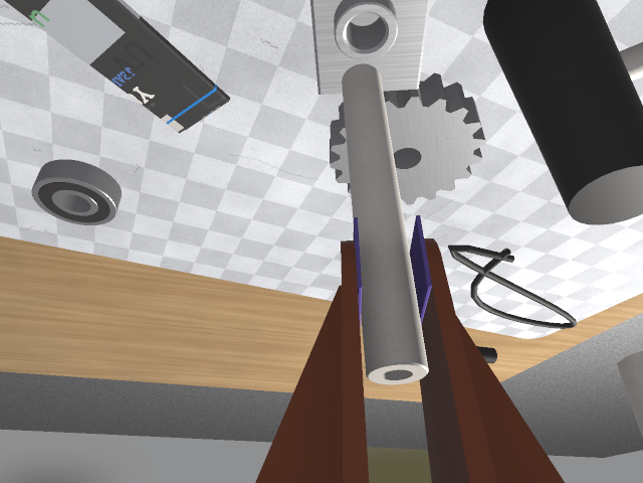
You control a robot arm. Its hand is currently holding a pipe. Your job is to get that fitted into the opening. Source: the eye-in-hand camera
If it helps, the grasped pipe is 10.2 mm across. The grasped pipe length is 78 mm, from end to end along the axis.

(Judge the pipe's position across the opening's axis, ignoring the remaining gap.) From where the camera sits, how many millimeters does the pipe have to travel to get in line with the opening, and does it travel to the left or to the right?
2.3 mm, to the right
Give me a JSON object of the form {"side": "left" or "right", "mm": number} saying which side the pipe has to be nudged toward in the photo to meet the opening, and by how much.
{"side": "right", "mm": 2.3}
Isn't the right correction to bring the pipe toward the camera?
Yes
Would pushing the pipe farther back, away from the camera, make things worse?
Yes
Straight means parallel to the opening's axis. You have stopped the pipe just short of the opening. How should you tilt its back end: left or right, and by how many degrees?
Left, 2°
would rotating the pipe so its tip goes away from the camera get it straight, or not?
no
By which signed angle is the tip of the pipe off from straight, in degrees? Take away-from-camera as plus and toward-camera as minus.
+2°
